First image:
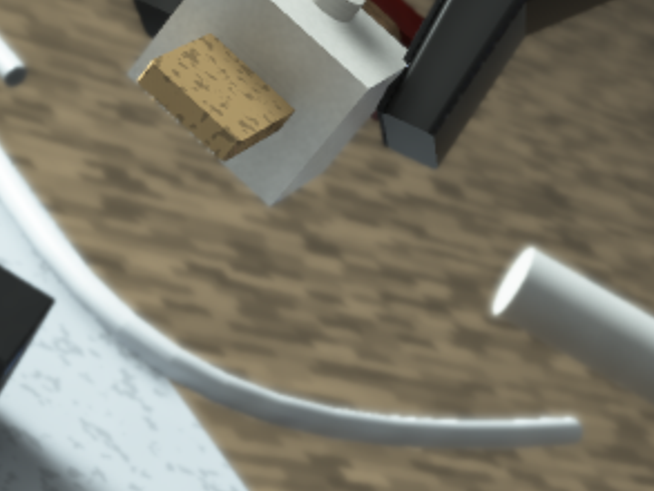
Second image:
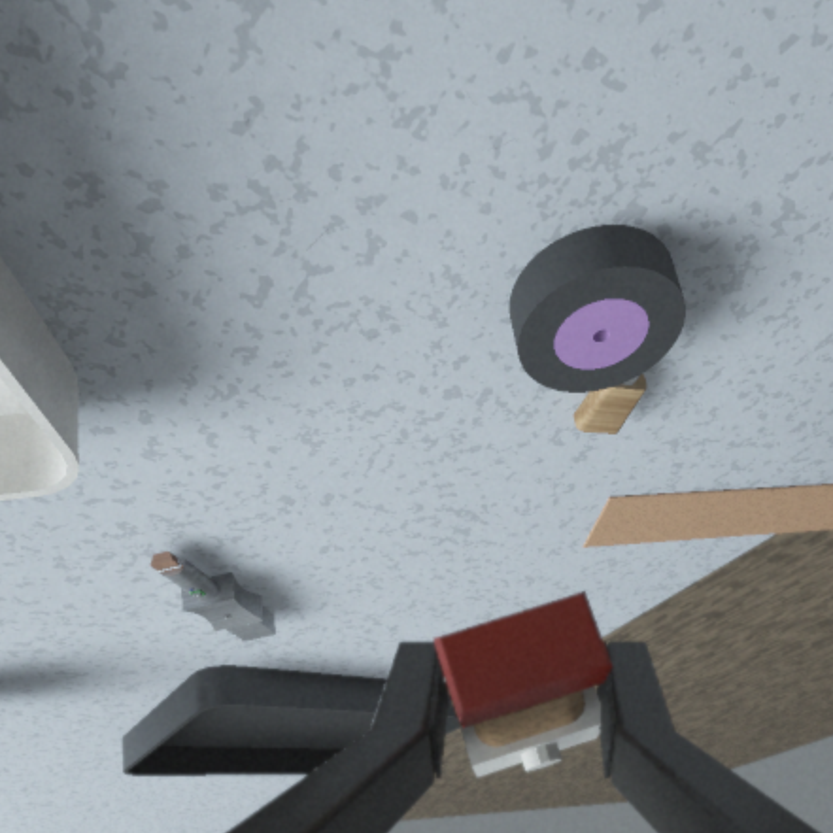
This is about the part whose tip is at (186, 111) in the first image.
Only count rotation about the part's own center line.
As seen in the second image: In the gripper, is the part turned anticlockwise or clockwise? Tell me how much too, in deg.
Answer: 18 degrees anticlockwise
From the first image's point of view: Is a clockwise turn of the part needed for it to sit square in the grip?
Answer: no
